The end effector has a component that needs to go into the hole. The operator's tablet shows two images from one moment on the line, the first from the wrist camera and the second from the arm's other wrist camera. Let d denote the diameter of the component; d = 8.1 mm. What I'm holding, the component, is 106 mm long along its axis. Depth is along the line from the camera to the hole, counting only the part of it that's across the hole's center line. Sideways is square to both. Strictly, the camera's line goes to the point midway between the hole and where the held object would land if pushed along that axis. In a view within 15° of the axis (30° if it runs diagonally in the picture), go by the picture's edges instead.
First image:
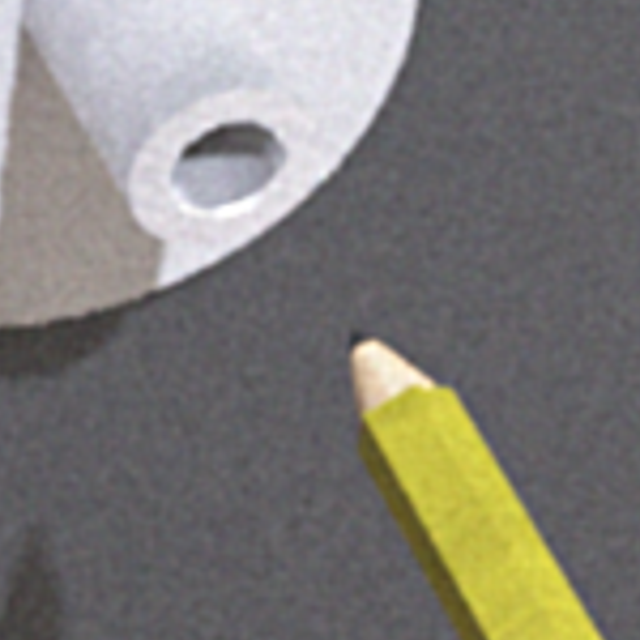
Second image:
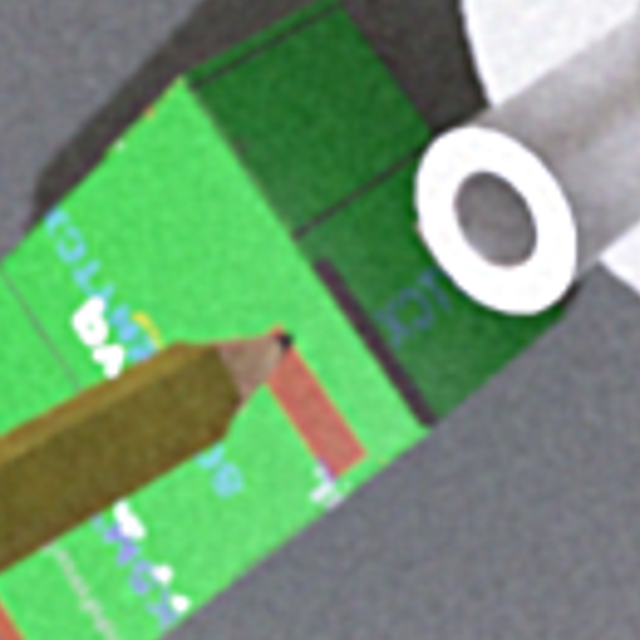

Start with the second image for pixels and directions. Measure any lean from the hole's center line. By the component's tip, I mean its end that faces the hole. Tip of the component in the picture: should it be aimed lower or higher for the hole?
higher
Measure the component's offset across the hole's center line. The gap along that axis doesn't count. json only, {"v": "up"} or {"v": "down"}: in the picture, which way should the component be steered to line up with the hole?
{"v": "down"}
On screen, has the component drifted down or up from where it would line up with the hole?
Up
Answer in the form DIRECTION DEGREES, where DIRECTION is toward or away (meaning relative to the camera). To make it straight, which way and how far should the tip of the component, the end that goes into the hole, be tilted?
toward 6
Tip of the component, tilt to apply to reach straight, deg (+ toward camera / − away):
6°
